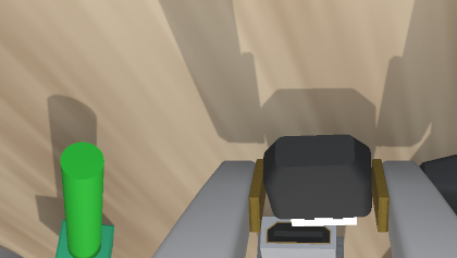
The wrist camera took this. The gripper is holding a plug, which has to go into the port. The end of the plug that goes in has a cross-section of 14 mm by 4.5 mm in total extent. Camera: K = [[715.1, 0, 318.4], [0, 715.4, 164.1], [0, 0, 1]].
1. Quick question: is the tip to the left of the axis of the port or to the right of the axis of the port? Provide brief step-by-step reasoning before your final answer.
Tip at (324, 216), port at (298, 232)
Gap along the axis ≈ 9.3 mm
Pushed straight in, it lands at (324, 232)
Its miss has a component of 26.0 px right
Scale that way ≈ 4.34 px/mm
Offset = 26.0 / 4.34 = 6.0 mm
=> Right
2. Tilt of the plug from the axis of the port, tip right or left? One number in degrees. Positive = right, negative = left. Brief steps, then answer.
Tip at (324, 216)
30 mm back along its center line: (314, 151)
If it were straight, that would be at (326, 152)
The difference has a component of 11.2 px left
At about 5.51 px/mm, that's 11.2 / 5.51 = 2.0 mm
Its back end leans asin(2.0 / 30) = 4° that way, so its tip points right
=> 4
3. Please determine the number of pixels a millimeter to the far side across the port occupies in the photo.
4.1
